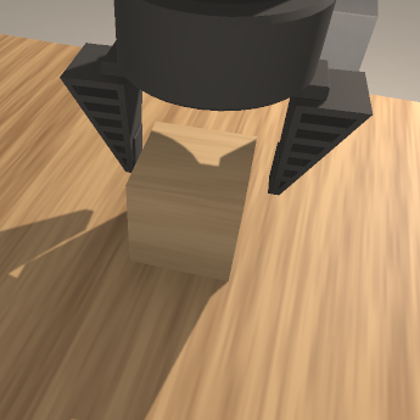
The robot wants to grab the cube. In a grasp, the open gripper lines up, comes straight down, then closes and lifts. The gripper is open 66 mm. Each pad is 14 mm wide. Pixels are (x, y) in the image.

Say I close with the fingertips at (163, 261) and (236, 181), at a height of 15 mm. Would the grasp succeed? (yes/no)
yes
